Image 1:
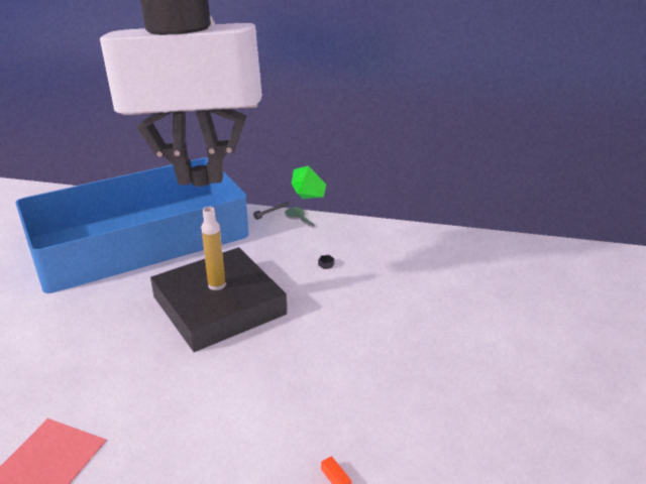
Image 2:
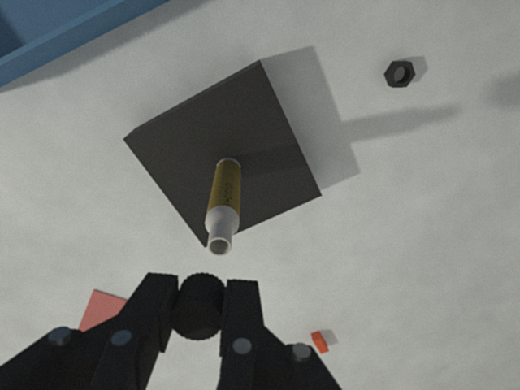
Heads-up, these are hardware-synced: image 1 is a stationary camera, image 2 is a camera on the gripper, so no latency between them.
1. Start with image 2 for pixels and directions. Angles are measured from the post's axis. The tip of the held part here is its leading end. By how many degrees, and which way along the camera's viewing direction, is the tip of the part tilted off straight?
5.7° away from the camera
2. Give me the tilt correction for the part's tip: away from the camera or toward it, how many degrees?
Toward the camera, 5.7°
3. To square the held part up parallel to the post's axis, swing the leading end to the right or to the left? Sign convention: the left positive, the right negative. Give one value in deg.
3.4
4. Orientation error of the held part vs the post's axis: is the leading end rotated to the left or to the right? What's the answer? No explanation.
Right
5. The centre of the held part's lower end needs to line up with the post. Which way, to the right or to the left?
Right
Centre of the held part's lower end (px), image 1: (201, 183)
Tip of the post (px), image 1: (208, 209)
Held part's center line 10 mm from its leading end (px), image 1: (200, 172)
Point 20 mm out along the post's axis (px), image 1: (206, 190)
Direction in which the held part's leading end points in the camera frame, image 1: [0.05, 0.89, 0.45]
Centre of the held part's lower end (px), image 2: (203, 291)
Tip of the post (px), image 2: (219, 247)
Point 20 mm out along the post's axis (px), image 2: (215, 279)
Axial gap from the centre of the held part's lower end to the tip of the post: 27 mm
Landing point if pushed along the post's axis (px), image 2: (210, 245)
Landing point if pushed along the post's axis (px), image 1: (204, 209)
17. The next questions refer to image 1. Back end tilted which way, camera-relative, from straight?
Away from the camera.
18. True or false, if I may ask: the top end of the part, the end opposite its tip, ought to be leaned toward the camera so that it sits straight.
True
